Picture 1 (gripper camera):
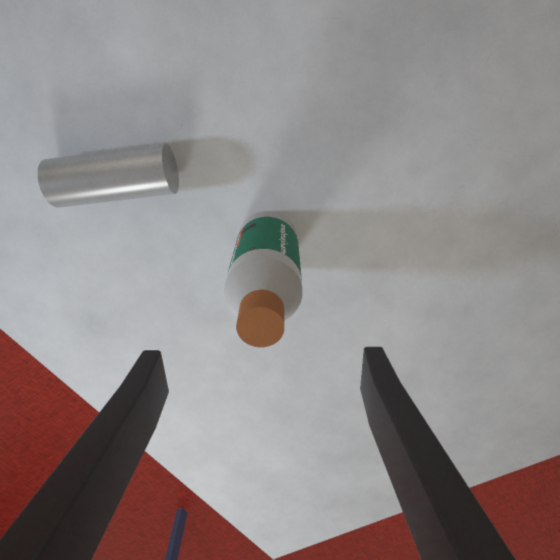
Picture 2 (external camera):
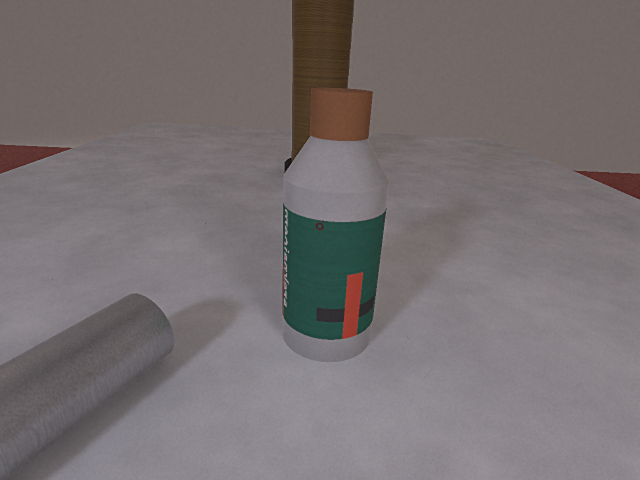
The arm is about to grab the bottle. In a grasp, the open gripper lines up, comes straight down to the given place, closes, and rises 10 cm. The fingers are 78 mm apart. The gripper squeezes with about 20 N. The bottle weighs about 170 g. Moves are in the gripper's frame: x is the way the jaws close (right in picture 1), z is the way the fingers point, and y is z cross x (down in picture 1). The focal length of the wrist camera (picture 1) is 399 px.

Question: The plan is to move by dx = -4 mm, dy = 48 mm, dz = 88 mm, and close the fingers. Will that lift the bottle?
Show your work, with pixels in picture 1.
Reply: Open fingertips: (206, 339) and (326, 337)
Their height above the table: 114 mm
Way in: clear.
The fingers overlap it by 21 mm from their tips.
They meet a corner or a slope.
That's too steep for friction to hold.
Answer: No.
